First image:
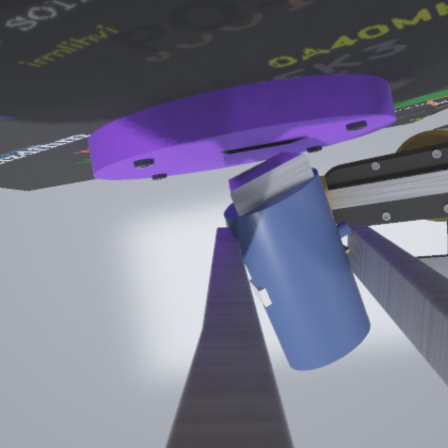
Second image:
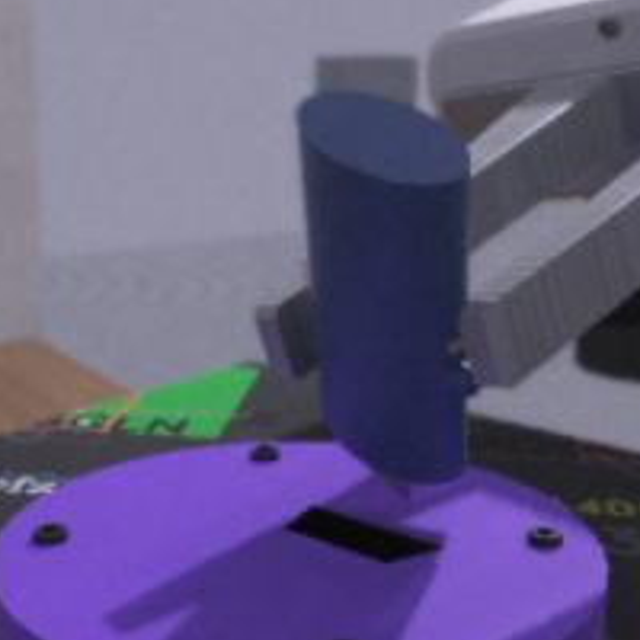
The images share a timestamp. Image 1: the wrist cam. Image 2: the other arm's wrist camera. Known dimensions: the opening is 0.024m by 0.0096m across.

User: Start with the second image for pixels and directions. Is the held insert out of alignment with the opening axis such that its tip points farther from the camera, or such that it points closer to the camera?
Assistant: Farther

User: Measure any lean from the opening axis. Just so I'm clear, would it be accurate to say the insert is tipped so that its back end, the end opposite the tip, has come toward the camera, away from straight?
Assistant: Yes

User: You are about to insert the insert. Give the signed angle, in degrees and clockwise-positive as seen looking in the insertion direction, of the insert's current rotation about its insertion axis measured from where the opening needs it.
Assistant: +11°

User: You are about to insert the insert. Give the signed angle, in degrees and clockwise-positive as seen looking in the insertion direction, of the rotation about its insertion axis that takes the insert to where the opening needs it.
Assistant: -11°

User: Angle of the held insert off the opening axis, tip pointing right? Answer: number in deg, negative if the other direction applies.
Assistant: 3

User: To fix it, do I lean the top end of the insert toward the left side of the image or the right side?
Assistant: Right side

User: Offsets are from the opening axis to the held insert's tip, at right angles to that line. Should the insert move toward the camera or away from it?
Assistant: toward

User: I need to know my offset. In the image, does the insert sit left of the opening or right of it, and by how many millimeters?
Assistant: Right of it, 5.2 mm

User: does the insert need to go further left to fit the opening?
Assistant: yes
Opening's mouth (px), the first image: (262,146)
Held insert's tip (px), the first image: (261,168)
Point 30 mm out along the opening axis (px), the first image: (282,253)
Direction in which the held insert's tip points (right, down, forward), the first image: [-0.37, -0.86, -0.35]
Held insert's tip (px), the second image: (392,461)
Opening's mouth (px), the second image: (355,534)
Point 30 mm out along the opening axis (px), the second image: (359,332)
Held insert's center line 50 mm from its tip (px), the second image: (382,189)
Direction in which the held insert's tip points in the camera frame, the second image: [0.08, 0.77, 0.63]
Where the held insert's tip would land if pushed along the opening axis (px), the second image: (391,504)
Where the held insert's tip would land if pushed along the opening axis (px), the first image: (256,141)
